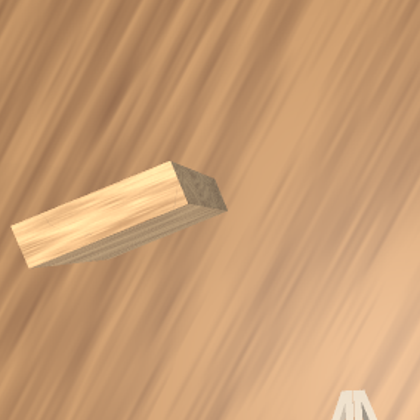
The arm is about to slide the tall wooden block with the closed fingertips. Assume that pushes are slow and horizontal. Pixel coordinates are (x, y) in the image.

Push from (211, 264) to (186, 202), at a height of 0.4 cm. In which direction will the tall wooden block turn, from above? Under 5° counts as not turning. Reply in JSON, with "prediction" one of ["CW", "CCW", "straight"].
{"prediction": "CCW"}
